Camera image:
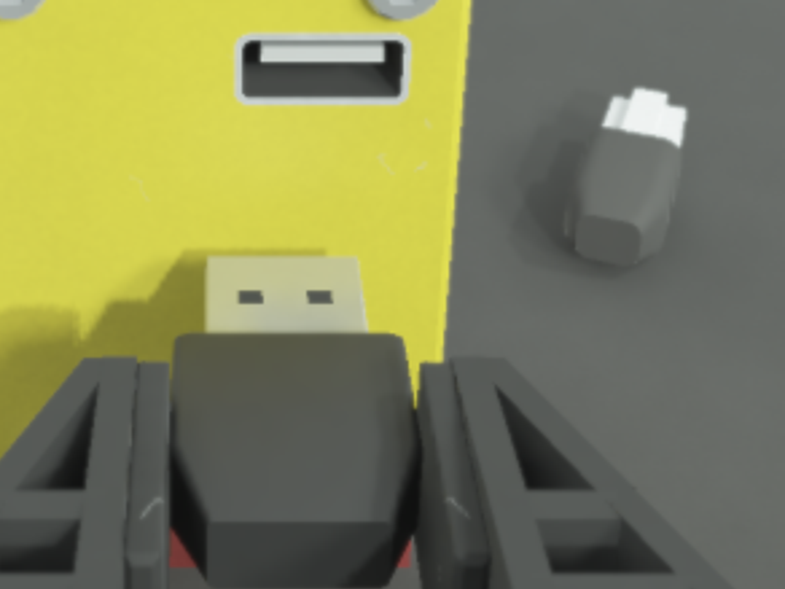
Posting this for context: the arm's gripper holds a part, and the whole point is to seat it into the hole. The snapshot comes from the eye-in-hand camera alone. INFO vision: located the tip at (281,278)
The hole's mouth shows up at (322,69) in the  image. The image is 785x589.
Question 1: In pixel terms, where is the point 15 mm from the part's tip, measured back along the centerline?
(289,400)
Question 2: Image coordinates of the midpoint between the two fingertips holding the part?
(292,433)
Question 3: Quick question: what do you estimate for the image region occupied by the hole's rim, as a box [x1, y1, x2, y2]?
[241, 40, 404, 98]
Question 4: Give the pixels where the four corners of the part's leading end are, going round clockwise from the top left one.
(206,254), (358,254), (355,301), (206,301)
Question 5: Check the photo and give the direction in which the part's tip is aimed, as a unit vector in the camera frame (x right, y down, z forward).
[0.00, -0.45, 0.89]
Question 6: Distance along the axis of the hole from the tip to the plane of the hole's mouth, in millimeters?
6 mm
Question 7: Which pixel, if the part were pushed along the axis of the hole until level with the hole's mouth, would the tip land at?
(279,236)
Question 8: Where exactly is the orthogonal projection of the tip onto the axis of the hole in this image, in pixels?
(327,106)
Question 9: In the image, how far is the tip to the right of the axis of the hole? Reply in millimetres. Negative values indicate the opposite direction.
-5
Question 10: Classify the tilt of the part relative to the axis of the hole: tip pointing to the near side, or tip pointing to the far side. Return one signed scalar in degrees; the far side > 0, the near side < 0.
0.0
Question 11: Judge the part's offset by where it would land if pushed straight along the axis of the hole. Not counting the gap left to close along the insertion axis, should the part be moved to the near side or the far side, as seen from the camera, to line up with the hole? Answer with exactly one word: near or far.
near
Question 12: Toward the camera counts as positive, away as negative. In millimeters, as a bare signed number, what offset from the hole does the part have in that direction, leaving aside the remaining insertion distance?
-15
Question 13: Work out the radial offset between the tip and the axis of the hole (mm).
16 mm
